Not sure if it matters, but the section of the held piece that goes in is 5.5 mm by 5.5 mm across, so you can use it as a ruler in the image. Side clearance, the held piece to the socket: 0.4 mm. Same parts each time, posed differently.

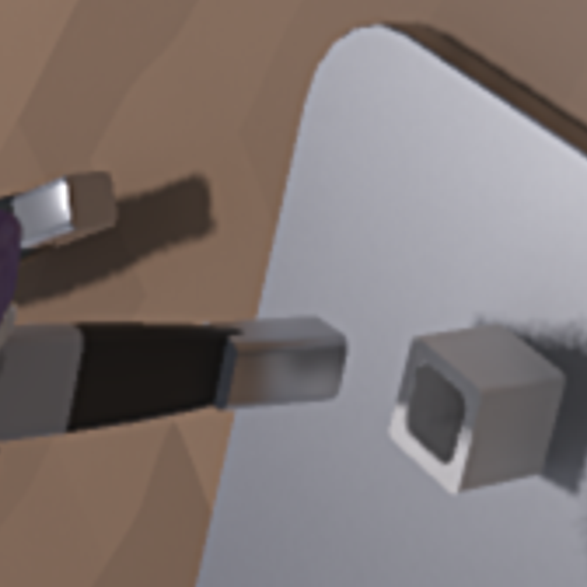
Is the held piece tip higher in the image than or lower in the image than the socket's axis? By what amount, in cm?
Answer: Higher, 0.57 cm
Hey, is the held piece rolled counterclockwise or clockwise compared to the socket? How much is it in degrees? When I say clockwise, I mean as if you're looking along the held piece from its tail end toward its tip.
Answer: Counterclockwise, 7°
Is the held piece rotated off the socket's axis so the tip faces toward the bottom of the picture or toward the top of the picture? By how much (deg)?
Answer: Down, 4°
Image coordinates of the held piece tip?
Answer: (325, 357)

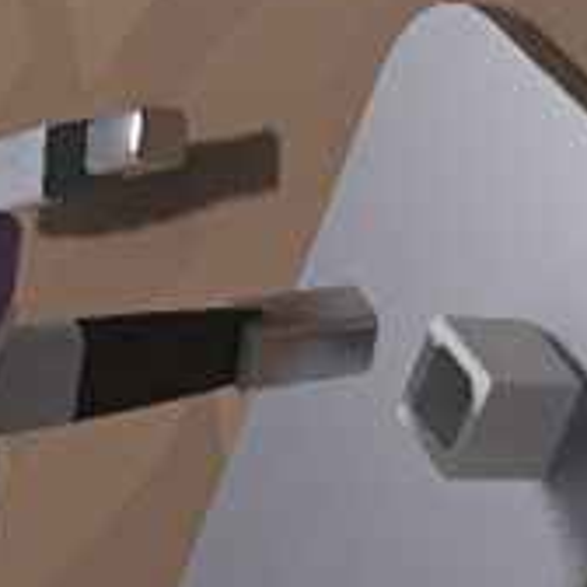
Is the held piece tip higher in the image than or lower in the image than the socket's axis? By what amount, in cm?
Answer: Higher, 0.49 cm
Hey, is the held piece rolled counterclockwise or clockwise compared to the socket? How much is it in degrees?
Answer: 0°
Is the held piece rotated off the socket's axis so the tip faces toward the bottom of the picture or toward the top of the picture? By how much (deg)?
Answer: Up, 10°
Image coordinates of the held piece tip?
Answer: (360, 327)

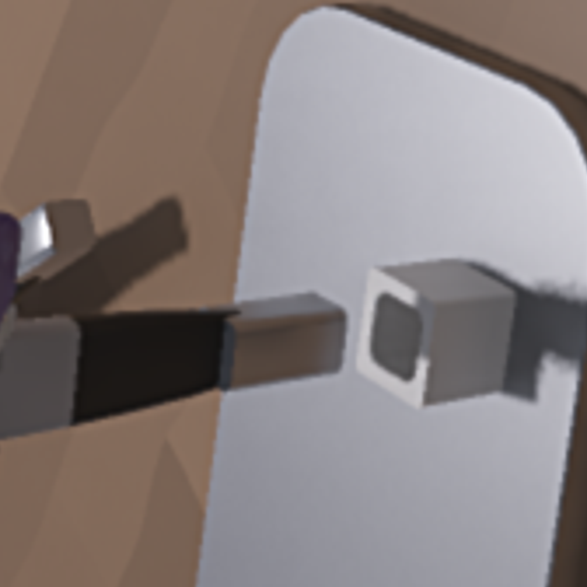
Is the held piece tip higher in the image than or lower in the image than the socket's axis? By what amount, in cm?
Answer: Higher, 0.12 cm
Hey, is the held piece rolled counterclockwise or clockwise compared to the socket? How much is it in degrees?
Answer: Counterclockwise, 2°
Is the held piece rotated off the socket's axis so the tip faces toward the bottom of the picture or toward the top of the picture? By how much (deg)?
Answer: 0°
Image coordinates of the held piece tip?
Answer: (326, 332)

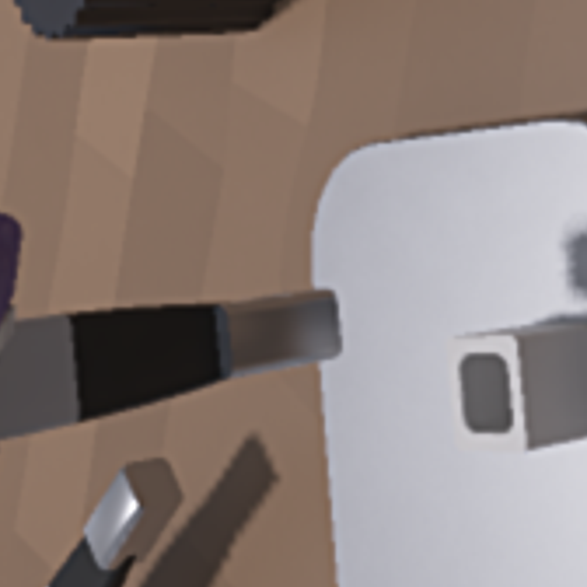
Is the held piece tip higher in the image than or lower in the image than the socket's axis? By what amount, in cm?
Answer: Higher, 0.75 cm
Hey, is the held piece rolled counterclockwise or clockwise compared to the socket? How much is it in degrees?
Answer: Counterclockwise, 1°
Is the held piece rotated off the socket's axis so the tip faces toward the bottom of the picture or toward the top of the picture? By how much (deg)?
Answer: Up, 1°
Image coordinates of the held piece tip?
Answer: (320, 323)
